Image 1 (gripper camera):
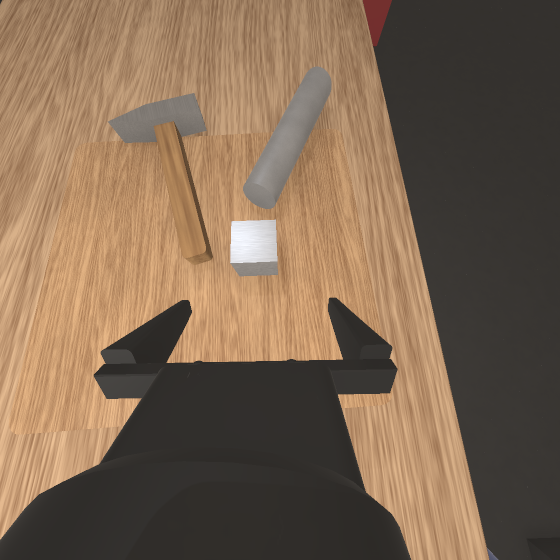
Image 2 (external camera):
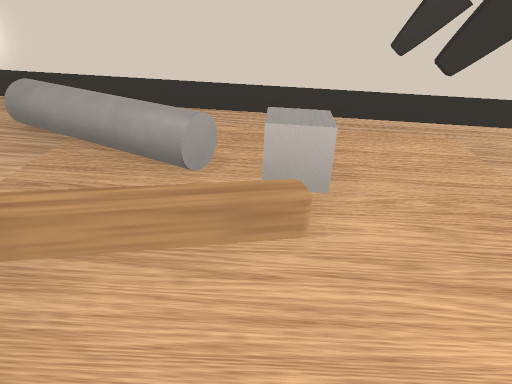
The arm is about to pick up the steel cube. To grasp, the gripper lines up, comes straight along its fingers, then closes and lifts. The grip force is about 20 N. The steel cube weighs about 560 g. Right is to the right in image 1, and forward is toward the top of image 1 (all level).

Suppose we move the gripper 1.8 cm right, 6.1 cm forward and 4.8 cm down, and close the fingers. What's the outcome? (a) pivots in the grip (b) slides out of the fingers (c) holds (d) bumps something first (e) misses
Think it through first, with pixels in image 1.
Open fingertips: [238, 249] and [331, 248]
Their height above the table: 3.0 cm
Way in: a finger hits the steel cube at [234, 261].
Answer: d

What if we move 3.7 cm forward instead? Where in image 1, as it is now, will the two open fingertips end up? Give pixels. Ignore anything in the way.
[196, 253] and [324, 251]

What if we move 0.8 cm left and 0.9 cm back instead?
[177, 320] and [317, 317]

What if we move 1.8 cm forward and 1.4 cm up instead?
[184, 273] and [331, 271]

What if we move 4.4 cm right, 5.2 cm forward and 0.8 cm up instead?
[259, 227] and [391, 225]
